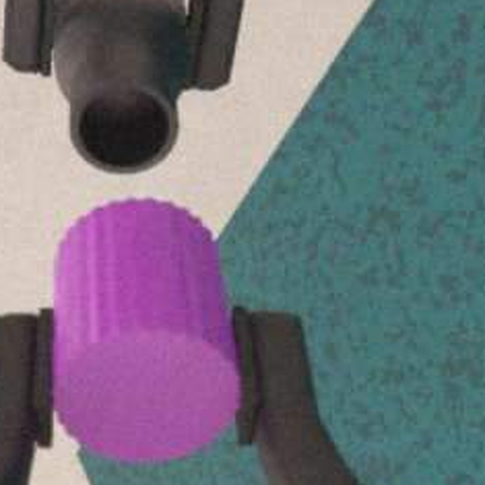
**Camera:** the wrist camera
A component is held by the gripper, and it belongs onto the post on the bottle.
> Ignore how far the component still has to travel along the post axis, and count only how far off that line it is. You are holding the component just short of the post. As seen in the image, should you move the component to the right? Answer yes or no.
No

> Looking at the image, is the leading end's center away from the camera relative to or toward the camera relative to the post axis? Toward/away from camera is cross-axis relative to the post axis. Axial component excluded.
away

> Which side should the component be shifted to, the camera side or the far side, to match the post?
The camera side, 3.5 mm.

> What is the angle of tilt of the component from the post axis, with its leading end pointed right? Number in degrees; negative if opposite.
-1

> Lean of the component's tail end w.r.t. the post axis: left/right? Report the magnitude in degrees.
right, 1°
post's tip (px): [124, 129]
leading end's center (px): [137, 266]
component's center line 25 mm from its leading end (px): [146, 393]
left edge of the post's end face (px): [68, 131]
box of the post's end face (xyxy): [68, 78, 179, 175]
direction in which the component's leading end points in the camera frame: [-0.03, -0.68, 0.73]
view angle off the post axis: 31°
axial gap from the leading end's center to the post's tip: 30.2 mm
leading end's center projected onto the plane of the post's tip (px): [132, 147]
